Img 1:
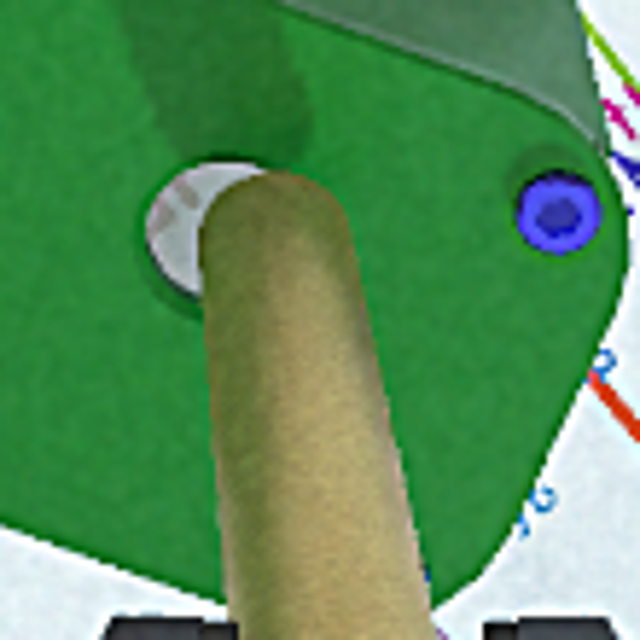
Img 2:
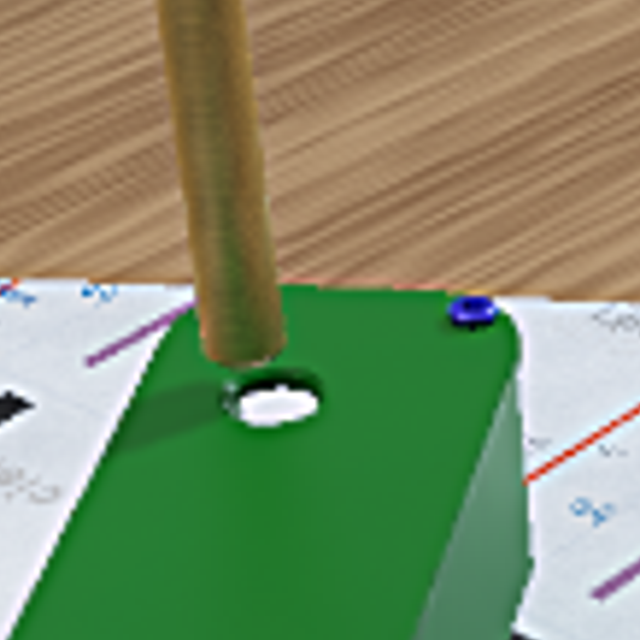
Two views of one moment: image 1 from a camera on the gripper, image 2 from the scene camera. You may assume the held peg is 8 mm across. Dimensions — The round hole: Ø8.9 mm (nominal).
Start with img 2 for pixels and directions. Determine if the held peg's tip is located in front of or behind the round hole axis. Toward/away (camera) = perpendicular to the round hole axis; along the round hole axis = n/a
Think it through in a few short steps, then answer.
Img 2: tip at [246, 356], round hole at [272, 394]
Img 1: tip at [273, 233], round hole at [228, 242]
Let g be the gap along the axis, d the offset away from img 2's camera, and s the offset to the right in img 2
s ≈ -2.0 mm
In img 2 it looks 3.9 mm out along the axis: 0.86 g + 0.51 d = 3.9
In img 1 it looks 2.3 mm across the axis (right is positive): 1.0 d + 0.04 s = 2.3
Solving: g = 3.1 mm, d = 2.4 mm
Answer: Behind
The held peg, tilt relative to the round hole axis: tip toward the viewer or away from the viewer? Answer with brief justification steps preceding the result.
If it were straight, the held peg would be seen about 60° from end-on
It's seen about 65° from end-on
Its rear end leans 65 - 60 = 5° away from the viewer, so its tip points toward the viewer
Answer: Toward
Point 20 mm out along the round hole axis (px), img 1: [210, 402]
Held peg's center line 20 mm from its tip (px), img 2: [220, 159]
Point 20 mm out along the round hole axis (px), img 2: [249, 206]
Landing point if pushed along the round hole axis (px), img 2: [249, 384]
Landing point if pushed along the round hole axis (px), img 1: [274, 211]
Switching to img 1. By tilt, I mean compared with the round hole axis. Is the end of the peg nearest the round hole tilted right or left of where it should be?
left
